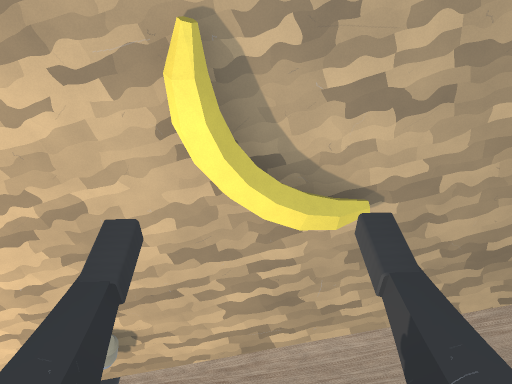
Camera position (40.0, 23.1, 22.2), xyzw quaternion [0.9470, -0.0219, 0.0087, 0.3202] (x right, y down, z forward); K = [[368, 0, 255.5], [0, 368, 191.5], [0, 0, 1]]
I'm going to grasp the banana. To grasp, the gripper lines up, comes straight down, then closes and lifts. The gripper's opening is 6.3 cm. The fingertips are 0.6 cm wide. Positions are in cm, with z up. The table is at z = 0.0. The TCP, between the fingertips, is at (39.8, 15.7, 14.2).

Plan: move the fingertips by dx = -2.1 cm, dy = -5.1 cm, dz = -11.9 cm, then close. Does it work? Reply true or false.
false
